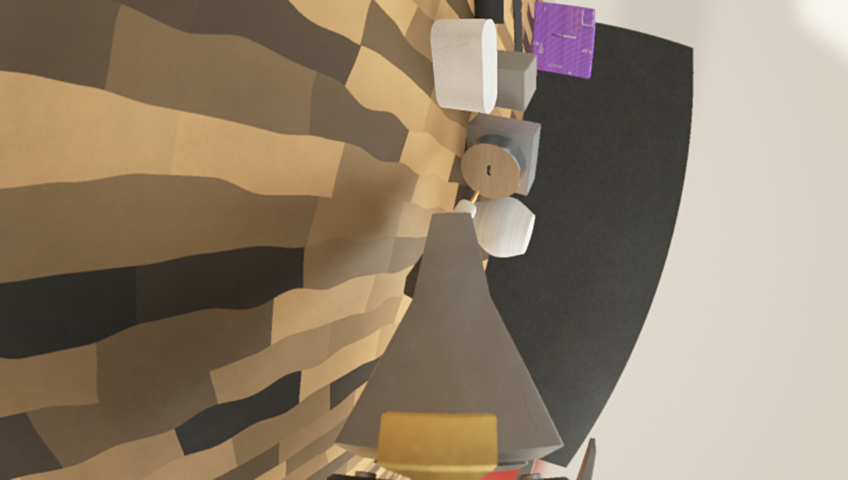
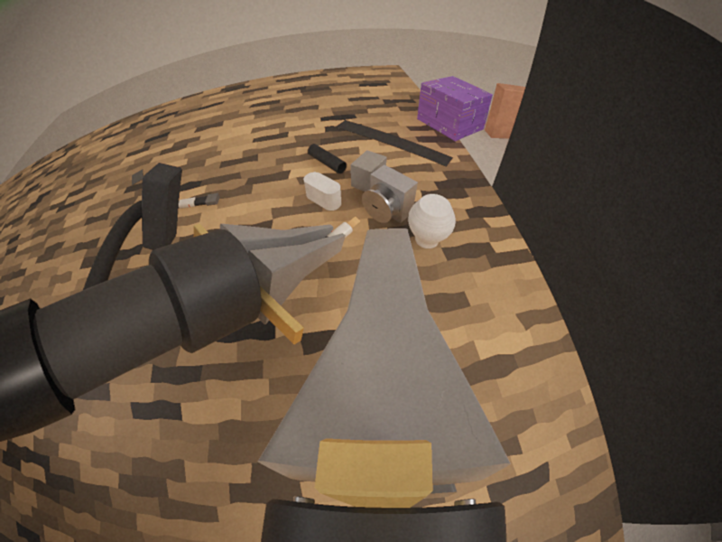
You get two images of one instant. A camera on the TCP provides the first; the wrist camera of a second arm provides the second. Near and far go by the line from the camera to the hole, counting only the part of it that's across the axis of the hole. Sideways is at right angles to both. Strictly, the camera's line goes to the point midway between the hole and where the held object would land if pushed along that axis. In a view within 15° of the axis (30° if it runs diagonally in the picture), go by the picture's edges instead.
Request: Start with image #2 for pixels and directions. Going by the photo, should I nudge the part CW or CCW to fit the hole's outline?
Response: Nudge it 15° CCW.
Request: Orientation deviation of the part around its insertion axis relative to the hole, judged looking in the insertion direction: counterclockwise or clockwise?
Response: clockwise
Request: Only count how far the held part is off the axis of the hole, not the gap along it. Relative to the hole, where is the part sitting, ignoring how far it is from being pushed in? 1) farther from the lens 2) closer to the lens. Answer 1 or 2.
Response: 2
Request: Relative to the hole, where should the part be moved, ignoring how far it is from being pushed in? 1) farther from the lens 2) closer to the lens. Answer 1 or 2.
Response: 1
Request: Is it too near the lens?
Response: Yes
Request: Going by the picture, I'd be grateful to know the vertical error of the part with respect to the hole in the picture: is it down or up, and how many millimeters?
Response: Up, 1.1 mm
